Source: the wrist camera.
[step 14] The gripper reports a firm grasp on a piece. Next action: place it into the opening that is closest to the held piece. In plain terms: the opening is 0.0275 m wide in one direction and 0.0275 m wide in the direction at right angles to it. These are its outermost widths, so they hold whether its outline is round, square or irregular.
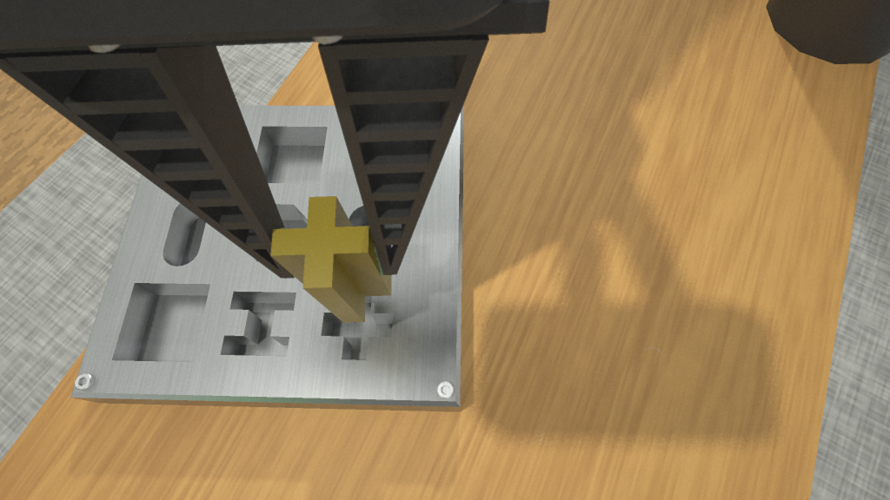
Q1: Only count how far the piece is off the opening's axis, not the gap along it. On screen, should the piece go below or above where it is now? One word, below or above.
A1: below

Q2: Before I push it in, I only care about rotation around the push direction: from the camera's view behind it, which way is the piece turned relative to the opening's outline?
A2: Counterclockwise

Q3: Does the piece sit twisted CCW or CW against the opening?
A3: It sits twisted 2.8° CCW.

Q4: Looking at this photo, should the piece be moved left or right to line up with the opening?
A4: It should be moved left.

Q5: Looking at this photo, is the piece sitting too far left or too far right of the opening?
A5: It's sitting too far right.

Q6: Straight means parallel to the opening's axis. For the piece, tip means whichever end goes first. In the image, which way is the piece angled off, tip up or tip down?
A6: Tip up
